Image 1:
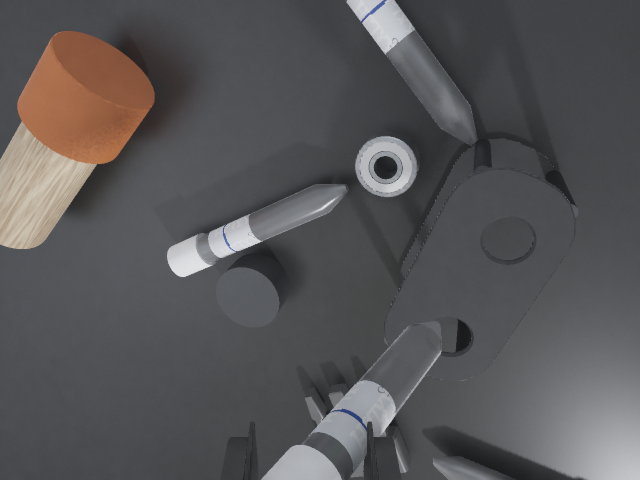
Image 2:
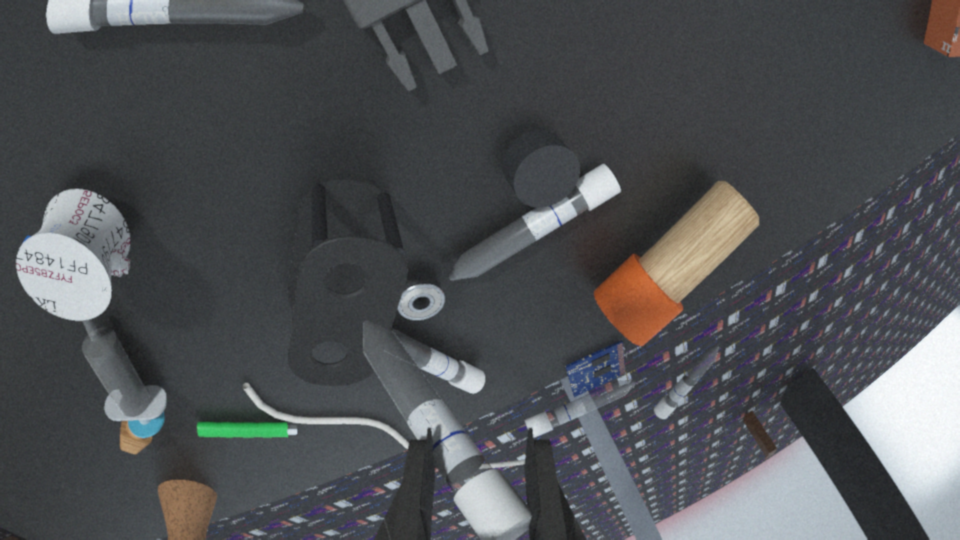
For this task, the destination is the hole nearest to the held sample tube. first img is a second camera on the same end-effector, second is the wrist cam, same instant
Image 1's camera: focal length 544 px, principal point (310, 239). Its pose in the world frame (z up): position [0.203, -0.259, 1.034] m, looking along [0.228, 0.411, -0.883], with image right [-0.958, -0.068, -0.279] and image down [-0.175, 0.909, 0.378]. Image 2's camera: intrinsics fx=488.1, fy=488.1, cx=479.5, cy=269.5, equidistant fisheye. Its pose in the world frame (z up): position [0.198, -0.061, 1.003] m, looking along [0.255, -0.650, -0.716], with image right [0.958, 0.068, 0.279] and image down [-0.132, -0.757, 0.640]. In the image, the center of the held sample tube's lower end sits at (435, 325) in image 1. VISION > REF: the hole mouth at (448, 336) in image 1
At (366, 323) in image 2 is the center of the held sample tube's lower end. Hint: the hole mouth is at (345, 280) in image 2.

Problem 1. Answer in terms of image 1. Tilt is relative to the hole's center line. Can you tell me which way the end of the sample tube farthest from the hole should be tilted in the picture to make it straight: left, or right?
Right
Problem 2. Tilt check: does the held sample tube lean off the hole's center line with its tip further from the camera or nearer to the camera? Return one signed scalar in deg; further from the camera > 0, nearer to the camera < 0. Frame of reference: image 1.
0
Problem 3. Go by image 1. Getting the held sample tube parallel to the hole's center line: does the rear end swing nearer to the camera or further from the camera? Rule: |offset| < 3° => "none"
none
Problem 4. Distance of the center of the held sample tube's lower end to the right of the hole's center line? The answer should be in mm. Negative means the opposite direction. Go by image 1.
-4
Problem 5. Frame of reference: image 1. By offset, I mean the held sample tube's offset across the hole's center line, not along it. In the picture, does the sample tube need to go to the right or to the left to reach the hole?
It needs to go to the right.
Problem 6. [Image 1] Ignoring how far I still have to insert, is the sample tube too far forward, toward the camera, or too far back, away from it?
It's too far forward.
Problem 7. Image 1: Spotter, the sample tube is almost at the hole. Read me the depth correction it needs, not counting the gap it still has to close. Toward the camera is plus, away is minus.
-10 mm
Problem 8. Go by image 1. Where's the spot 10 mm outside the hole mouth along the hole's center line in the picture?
(446, 355)
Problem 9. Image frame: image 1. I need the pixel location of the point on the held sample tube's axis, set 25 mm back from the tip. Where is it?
(399, 370)
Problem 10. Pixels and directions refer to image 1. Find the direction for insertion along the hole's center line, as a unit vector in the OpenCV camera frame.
[0.28, -0.38, 0.88]
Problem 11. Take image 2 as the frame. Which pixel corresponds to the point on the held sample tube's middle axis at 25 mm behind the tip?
(402, 378)
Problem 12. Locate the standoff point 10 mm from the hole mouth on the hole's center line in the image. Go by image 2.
(348, 302)
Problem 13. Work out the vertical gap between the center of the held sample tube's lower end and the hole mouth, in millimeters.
11
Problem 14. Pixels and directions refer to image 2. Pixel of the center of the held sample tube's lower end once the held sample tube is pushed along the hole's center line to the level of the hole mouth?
(363, 300)
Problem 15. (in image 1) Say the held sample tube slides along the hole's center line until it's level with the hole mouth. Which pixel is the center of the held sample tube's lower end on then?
(438, 307)
